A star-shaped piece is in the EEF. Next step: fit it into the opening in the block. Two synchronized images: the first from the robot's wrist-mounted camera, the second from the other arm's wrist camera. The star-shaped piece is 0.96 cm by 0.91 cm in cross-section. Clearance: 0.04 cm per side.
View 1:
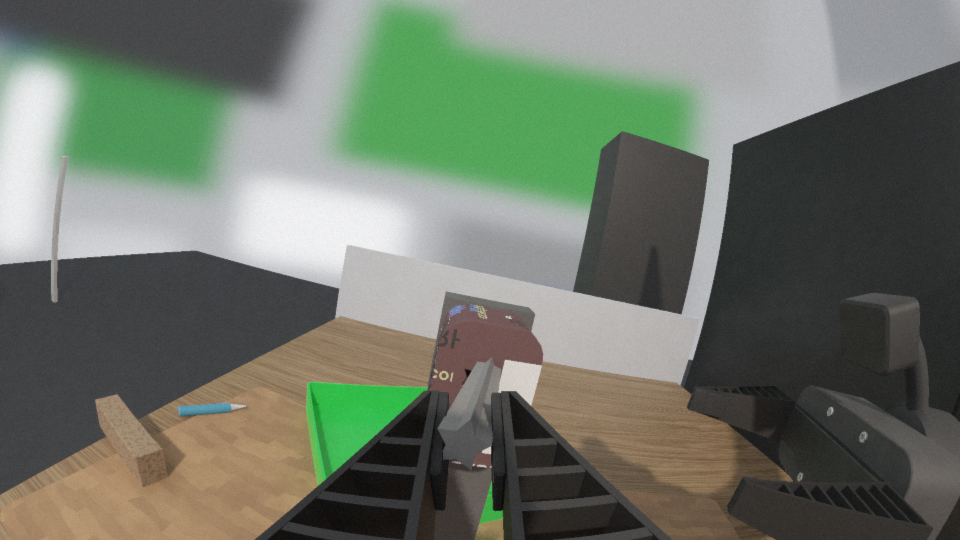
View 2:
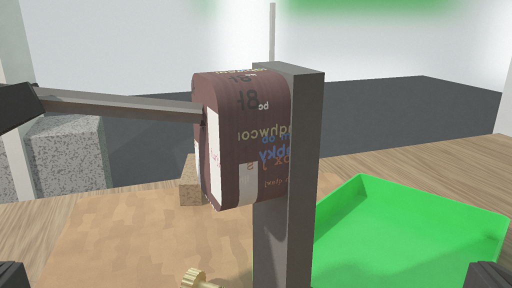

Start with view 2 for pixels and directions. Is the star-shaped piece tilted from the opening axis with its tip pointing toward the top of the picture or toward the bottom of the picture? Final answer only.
down
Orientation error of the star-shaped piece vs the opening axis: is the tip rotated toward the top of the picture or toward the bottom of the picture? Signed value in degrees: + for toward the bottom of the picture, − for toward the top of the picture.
12
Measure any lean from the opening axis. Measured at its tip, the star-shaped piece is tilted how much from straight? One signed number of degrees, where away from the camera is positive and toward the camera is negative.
-7°
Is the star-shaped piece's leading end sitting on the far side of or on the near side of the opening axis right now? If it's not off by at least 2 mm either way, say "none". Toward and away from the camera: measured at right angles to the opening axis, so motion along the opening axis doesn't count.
near side
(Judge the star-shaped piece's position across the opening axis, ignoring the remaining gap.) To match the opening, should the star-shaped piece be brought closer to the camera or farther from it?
Farther
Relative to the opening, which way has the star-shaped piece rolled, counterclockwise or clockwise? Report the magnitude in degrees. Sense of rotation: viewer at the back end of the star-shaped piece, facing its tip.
12 deg counterclockwise
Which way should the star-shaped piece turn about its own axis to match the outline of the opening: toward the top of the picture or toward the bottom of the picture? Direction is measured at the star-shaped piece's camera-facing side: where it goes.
down
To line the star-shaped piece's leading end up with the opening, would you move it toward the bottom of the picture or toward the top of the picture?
down
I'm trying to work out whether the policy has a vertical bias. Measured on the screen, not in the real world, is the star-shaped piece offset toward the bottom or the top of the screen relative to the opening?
Top
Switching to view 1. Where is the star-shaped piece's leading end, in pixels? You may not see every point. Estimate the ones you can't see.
(488, 369)
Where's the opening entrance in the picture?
(474, 379)
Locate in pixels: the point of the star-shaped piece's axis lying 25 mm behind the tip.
(483, 381)
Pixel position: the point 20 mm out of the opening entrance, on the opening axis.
(477, 401)
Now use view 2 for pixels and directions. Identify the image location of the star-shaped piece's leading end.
(201, 113)
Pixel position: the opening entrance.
(201, 122)
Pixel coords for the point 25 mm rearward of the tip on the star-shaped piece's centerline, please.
(144, 108)
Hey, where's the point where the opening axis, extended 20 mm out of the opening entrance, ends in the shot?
(159, 127)
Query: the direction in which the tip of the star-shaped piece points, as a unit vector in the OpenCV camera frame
[0.95, 0.06, 0.30]
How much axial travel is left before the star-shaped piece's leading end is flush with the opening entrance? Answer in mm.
1.3 mm
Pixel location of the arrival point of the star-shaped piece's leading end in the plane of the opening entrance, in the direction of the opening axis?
(203, 113)
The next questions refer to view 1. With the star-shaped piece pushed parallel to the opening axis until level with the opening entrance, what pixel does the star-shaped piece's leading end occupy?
(487, 368)
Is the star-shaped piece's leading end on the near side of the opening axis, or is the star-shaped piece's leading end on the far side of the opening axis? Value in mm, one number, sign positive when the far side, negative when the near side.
-3.7
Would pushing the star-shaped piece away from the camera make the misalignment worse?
No
